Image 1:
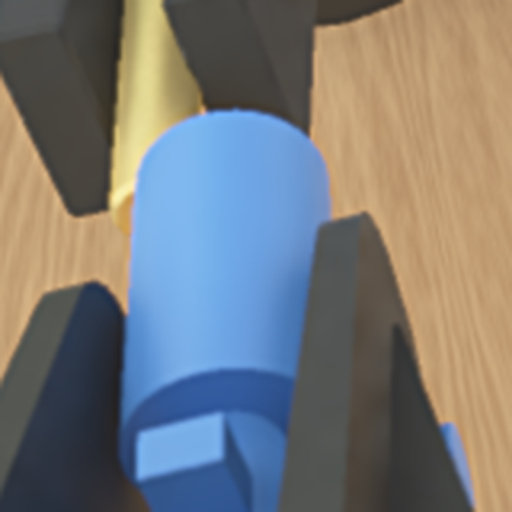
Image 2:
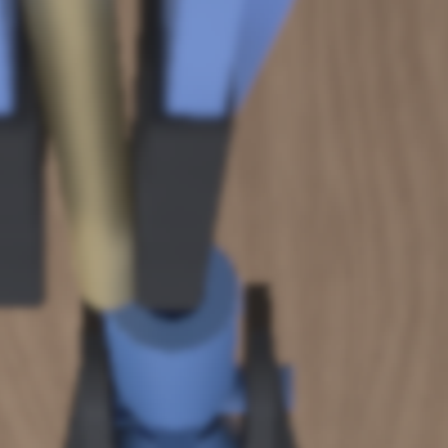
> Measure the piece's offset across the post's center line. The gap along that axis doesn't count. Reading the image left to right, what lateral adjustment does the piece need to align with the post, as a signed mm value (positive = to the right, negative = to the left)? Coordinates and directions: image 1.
-5.3 mm

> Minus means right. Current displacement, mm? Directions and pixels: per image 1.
-5.3 mm

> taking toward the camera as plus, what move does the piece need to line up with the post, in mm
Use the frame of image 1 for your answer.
-2.9 mm
